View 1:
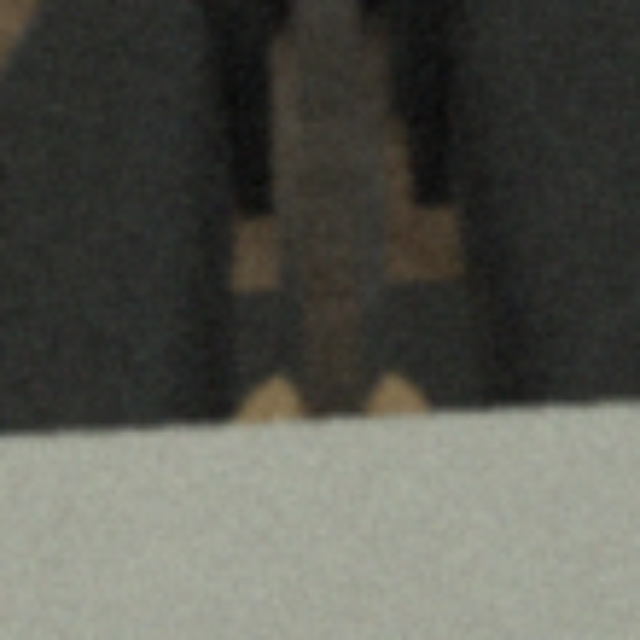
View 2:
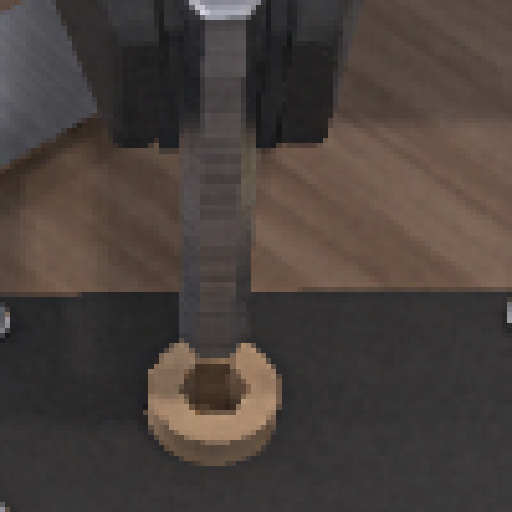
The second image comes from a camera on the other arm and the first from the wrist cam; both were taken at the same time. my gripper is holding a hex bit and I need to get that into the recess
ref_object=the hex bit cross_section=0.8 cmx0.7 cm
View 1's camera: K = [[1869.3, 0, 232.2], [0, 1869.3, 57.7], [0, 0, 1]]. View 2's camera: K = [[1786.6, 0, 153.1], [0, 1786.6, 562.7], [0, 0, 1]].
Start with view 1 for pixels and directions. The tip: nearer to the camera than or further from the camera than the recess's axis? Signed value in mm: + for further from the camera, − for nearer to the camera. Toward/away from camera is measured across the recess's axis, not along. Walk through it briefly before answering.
View 1: tip at (334, 382), recess at (333, 435)
View 2: tip at (213, 337), recess at (214, 386)
Let g be the gap along the axis, d the offset away from view 1's camera, and s the offset to the right in view 1
s ≈ 0.4 mm
In view 1 it looks 4.0 mm out along the axis: 0.65 g + 0.76 d = 4.0
In view 2 it looks 5.8 mm out along the axis: 0.6 g - 0.79 d - 0.11 s = 5.8
Solving: g = 7.8 mm, d = -1.4 mm
So: -1.4

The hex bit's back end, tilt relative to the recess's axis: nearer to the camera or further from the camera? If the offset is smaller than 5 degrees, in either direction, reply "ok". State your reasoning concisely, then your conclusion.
If it were straight, the hex bit would be seen about 42° from end-on
It's seen about 42° from end-on
Its back end leans 42 - 42 = 0°
So: ok

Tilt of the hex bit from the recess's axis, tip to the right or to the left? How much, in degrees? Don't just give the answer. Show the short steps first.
Tip at (334, 382)
30 mm back along its center line: (327, 78)
If it were straight, that would be at (312, 79)
The difference has a component of 15.4 px to the right
At about 14.95 px/mm, that's 15.4 / 14.95 = 1.0 mm
Its back end leans asin(1.0 / 30) = 2° that way, so its tip points to the left
So: left, 2 degrees
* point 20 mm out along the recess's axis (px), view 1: (319, 256)
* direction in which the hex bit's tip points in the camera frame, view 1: [0.05, 0.78, 0.62]
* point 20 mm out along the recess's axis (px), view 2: (223, 281)
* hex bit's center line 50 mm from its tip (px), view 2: (223, 13)
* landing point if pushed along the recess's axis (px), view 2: (210, 376)
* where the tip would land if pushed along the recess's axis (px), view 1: (339, 449)

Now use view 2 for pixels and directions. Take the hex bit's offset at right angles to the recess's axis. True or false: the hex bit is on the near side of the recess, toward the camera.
False

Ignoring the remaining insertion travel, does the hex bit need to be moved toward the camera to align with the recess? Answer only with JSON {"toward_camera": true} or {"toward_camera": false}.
{"toward_camera": true}
